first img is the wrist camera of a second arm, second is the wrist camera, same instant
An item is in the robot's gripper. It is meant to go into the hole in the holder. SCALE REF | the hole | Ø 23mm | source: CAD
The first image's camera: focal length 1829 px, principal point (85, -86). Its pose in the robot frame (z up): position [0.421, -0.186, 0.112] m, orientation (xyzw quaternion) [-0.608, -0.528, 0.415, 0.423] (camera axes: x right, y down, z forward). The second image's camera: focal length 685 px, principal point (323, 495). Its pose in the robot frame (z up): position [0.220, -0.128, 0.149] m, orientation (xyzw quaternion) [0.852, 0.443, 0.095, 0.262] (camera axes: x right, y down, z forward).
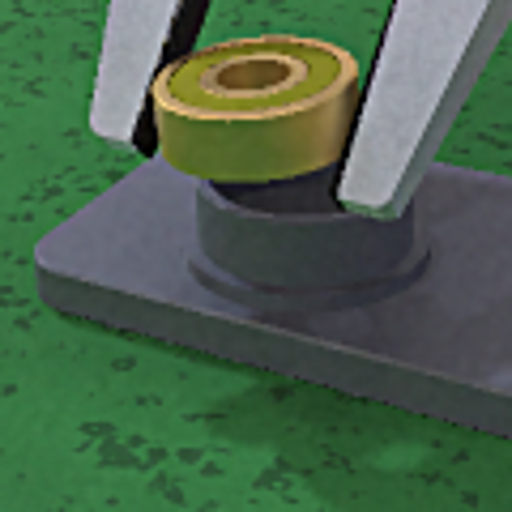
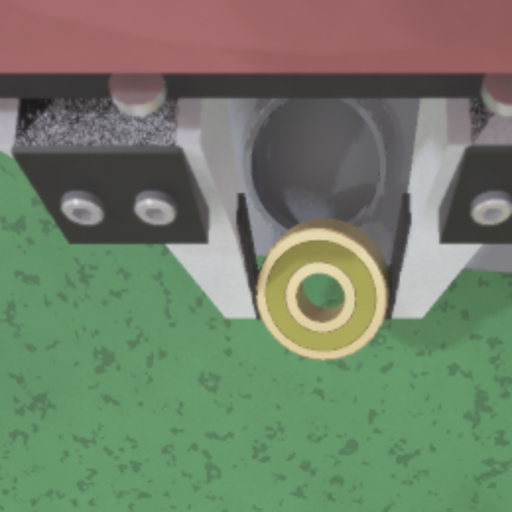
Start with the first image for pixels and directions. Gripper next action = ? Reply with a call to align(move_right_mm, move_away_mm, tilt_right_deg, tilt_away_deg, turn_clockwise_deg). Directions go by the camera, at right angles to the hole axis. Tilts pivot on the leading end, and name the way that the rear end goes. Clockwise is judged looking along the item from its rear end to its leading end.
align(4.6, 16.6, 5, 0, 0)
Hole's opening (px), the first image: (303, 172)
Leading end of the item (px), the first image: (261, 136)
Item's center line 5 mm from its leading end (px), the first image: (256, 93)
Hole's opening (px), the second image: (315, 169)
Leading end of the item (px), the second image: (326, 284)
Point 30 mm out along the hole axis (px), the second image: (298, 196)
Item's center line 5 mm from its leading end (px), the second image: (322, 293)
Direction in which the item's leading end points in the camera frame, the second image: [0.15, -0.56, 0.82]
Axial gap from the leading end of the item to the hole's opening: 12.3 mm
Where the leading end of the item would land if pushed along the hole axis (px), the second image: (331, 267)
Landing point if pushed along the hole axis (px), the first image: (264, 237)
